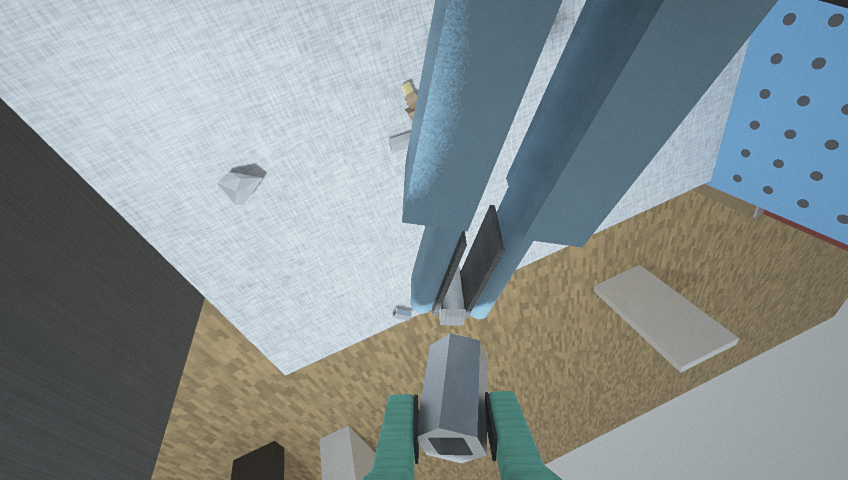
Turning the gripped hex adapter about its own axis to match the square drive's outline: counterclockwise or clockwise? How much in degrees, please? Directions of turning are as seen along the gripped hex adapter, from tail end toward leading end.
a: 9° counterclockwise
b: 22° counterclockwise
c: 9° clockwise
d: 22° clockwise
d
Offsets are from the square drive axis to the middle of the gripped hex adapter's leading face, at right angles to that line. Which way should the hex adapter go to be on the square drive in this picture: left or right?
left
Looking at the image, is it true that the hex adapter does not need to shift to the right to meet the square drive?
Yes
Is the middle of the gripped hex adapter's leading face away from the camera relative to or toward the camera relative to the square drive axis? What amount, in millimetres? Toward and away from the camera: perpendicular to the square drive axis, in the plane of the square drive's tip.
toward, 6.7 mm
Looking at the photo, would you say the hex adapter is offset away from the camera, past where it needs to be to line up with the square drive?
No
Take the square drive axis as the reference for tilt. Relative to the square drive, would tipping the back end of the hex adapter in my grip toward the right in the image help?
Yes
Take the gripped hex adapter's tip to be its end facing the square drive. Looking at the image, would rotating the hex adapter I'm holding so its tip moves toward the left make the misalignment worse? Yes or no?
No
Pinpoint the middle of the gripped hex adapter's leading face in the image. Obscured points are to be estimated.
(459,351)
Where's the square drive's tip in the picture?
(452,317)
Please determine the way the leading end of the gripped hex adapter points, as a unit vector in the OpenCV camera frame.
[0.15, -0.59, 0.79]
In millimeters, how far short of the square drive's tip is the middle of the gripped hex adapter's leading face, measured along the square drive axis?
20.3 mm
